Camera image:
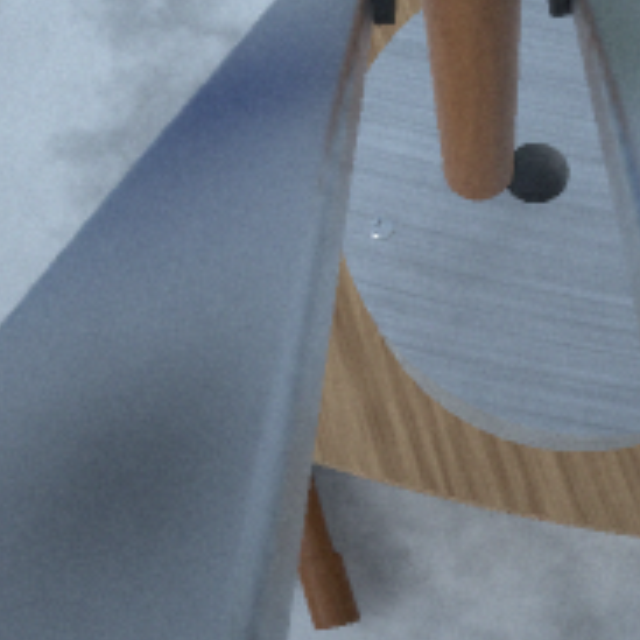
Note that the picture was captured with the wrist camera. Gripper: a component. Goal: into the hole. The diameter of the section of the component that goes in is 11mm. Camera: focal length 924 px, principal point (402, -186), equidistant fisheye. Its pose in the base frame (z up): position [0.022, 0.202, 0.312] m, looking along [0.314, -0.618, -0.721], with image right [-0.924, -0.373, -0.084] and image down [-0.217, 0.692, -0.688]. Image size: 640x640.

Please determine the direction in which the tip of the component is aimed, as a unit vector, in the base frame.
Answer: [0.00, 0.00, -1.00]
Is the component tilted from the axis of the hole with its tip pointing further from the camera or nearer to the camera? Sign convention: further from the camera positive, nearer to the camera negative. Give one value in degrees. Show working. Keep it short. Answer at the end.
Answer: If it were straight, the component would be seen about 22° from end-on
It's seen about 22° from end-on
Its back end leans 22 - 22 = 0°
Answer: 0
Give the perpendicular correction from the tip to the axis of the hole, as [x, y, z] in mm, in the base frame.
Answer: [-7.4, -8.5, 0.0]
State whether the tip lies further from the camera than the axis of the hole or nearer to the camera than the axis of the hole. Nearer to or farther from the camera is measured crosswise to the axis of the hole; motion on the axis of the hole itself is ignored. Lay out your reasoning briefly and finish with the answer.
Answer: Tip at (478, 168), hole at (536, 172)
Gap along the axis ≈ 16.7 mm
Pushed straight in, it lands at (479, 203)
Its miss has a component of 32.0 px nearer to the camera
Scale that way ≈ 5.29 px/mm
Offset = 32.0 / 5.29 = 6.0 mm
Answer: Nearer
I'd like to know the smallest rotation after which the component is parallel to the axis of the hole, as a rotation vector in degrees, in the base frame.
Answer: [0, 0, 0]
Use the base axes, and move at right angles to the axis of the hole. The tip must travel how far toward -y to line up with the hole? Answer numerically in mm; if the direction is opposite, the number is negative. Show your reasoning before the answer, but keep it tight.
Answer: Move to the right ≈ 9.5 mm, along [-0.96, -0.28, 0.00]
Move further from the camera ≈ 6.0 mm, along [0.28, -0.96, 0.00]
y: 9.5 × -0.28 + 6.0 × -0.96 = -8.4 mm
Answer: 8.4
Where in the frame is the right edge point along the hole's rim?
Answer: (569, 173)
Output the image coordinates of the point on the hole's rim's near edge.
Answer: (535, 203)
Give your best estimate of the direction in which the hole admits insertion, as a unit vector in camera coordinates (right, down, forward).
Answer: [0.08, 0.69, 0.72]
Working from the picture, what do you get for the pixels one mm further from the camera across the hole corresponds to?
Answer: 5.2
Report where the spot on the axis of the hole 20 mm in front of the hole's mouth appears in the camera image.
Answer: (541, 126)
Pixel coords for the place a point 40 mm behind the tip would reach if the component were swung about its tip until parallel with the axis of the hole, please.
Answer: (473, 45)
